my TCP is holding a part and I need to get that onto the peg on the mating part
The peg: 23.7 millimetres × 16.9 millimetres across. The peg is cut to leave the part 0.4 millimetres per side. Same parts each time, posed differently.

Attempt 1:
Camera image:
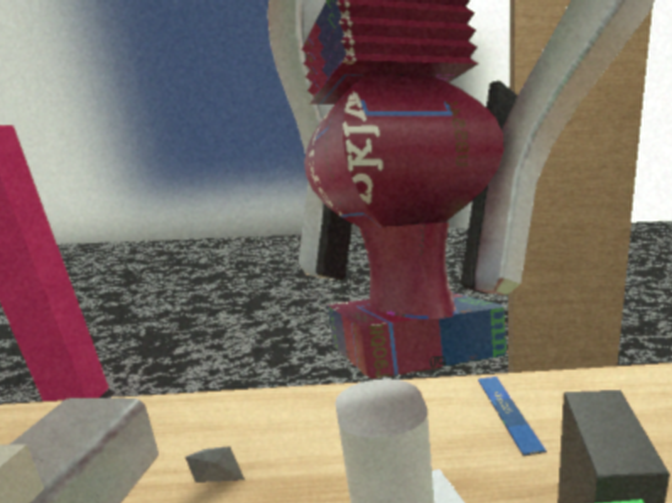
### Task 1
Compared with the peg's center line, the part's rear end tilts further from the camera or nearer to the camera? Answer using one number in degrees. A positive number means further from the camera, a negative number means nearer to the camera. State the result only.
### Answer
11
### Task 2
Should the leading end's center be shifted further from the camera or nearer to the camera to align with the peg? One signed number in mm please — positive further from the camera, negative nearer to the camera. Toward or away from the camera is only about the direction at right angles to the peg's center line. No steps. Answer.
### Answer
-0.7
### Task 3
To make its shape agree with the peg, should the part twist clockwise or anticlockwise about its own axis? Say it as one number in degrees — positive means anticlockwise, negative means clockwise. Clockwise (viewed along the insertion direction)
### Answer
-9
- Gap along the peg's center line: 10.7 mm

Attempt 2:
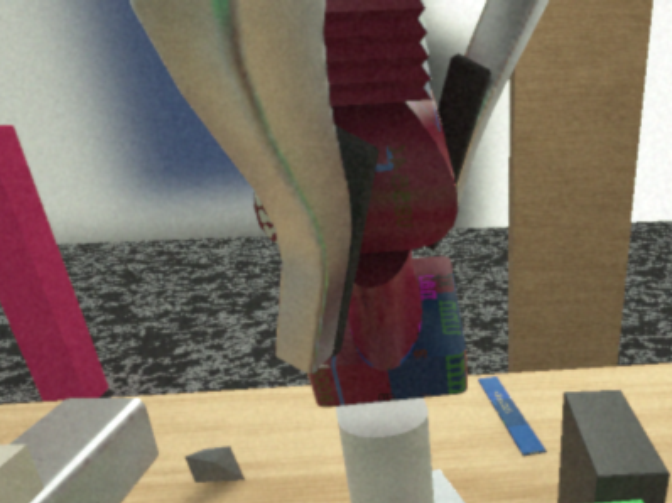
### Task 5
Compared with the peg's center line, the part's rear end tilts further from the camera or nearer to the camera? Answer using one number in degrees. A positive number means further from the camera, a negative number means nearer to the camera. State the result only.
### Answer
-14
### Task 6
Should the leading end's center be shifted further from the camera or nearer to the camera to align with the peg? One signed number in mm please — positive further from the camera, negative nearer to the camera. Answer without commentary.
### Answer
1.4
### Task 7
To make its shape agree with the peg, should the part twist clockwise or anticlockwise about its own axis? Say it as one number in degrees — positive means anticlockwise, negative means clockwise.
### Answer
9
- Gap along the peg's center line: 13.0 mm

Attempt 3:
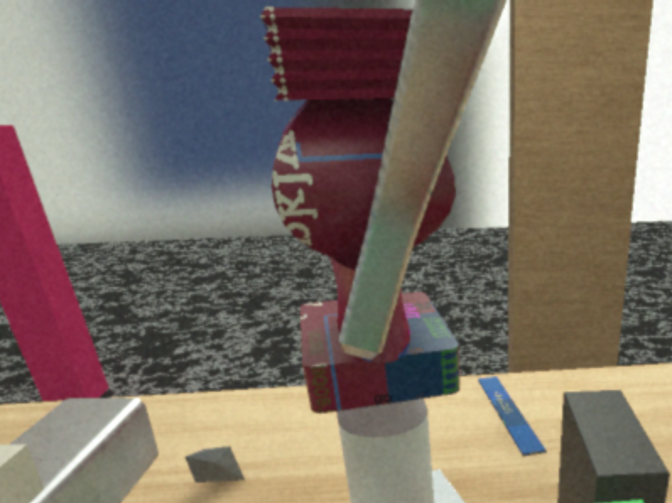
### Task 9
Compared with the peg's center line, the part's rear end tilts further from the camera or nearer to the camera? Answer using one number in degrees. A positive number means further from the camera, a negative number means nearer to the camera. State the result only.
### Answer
0
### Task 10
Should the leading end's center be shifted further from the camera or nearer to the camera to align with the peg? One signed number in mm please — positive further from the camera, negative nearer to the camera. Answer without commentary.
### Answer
0.2
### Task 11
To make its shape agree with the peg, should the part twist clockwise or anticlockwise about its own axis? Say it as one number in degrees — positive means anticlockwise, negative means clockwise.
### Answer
0
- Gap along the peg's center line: 8.4 mm

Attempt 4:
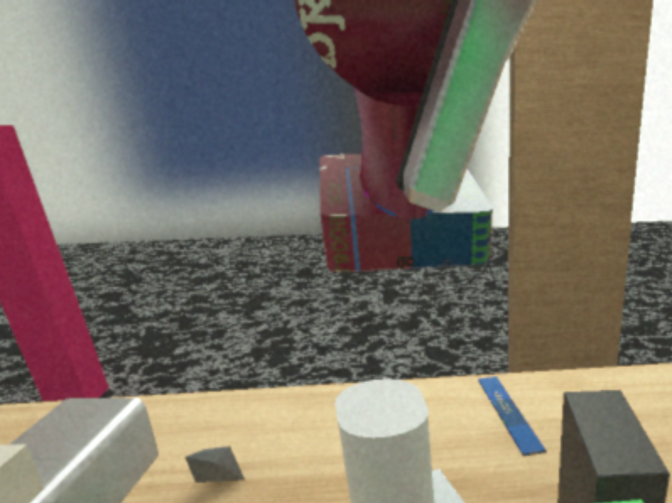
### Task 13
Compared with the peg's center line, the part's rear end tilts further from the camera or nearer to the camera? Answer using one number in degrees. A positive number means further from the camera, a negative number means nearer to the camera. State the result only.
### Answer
-9
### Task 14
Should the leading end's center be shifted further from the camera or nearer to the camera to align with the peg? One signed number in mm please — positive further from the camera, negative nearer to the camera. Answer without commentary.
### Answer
-1.5
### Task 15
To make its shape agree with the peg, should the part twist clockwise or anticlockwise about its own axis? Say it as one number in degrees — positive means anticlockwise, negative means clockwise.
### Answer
4
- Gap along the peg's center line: 32.5 mm

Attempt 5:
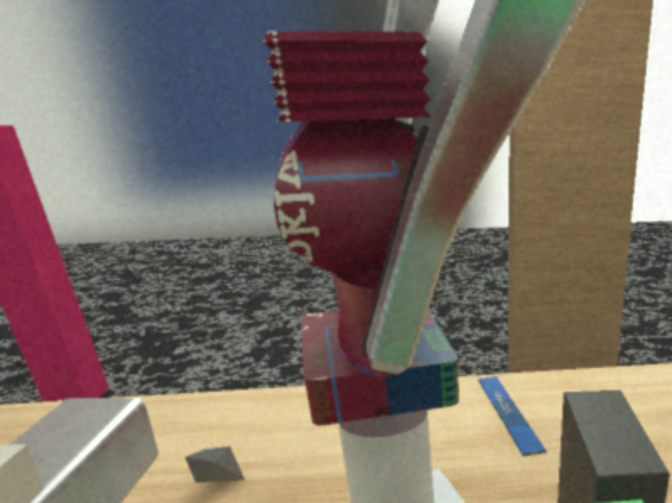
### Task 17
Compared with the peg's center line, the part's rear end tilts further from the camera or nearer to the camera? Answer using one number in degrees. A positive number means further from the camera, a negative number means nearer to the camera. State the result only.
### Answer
0
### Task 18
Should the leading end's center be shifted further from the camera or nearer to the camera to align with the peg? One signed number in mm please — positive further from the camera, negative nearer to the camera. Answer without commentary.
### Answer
0.0
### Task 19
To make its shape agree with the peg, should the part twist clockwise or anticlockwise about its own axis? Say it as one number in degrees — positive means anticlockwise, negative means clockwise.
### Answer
0
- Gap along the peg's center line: 6.1 mm

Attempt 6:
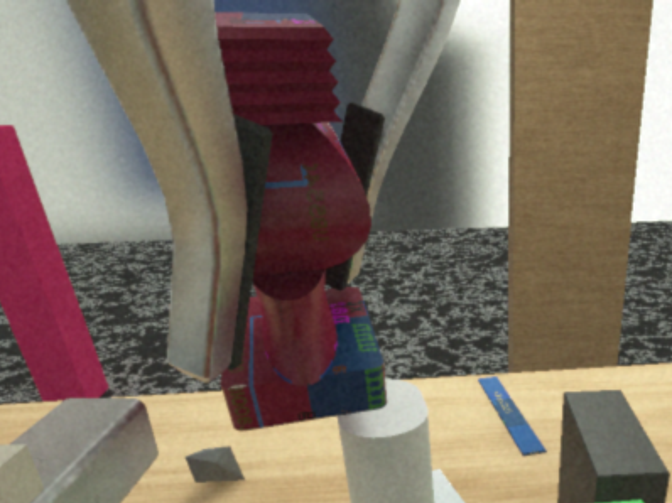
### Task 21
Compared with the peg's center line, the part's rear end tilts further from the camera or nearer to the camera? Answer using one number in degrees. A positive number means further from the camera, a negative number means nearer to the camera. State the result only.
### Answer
-8
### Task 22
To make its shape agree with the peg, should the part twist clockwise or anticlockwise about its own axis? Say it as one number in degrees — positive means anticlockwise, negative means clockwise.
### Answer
-2
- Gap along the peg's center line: 8.5 mm

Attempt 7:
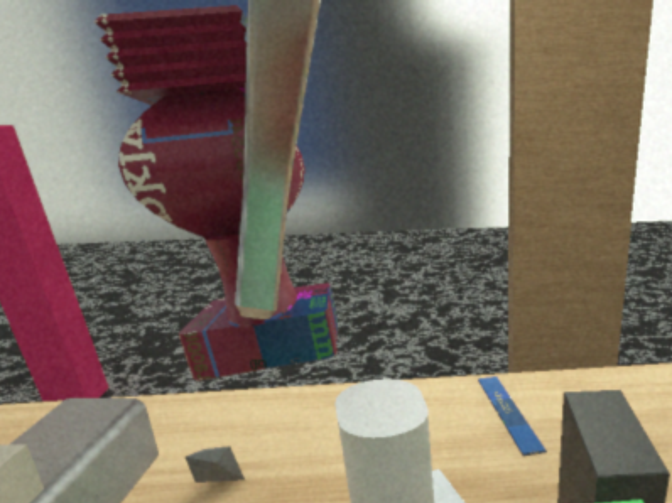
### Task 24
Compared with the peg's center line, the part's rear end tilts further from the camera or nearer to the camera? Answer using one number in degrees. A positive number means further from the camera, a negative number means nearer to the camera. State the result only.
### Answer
7
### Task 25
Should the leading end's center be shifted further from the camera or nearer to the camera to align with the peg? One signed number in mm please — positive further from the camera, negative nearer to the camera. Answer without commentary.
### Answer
-15.1
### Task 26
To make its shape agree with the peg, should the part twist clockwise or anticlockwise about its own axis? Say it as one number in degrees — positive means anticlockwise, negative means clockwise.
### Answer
3
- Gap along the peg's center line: 8.9 mm

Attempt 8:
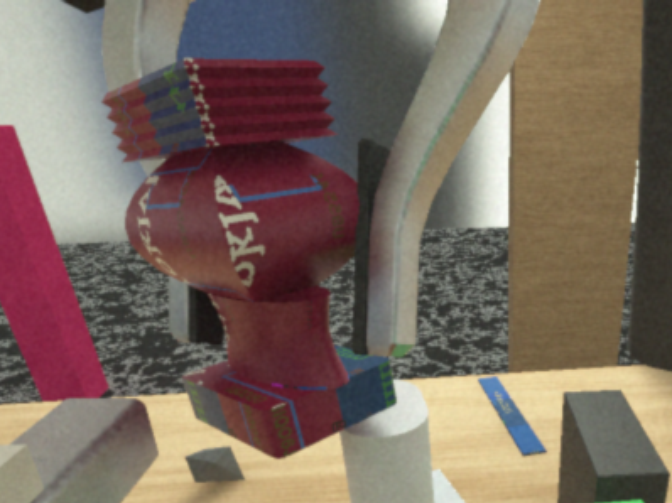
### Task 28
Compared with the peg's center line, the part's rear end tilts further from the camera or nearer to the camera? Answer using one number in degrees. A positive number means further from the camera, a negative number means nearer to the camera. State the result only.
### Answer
6
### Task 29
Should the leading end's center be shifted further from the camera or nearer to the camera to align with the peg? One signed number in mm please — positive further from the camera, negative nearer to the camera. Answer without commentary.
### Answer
0.8
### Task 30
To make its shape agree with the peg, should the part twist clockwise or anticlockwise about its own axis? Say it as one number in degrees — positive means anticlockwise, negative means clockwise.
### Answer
-32
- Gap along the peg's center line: 2.1 mm
